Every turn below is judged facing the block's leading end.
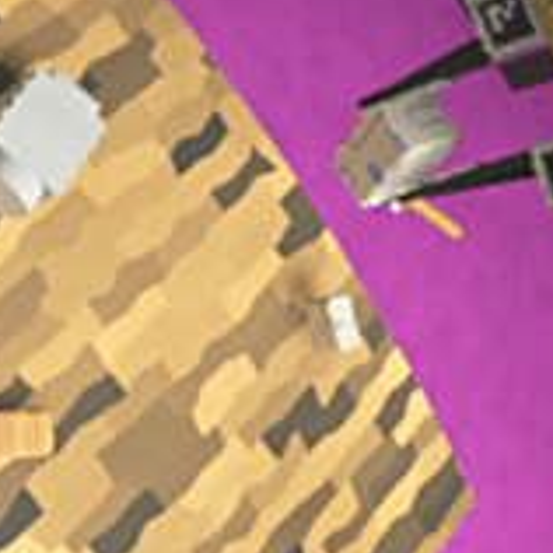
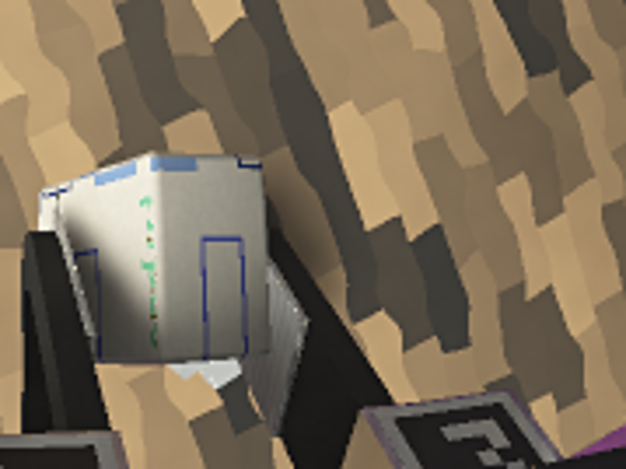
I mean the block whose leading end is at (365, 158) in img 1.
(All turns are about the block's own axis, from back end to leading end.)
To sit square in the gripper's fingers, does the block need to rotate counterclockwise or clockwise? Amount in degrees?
Clockwise, 19 degrees
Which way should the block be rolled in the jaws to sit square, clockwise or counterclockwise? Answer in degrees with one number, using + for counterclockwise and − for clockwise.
-19
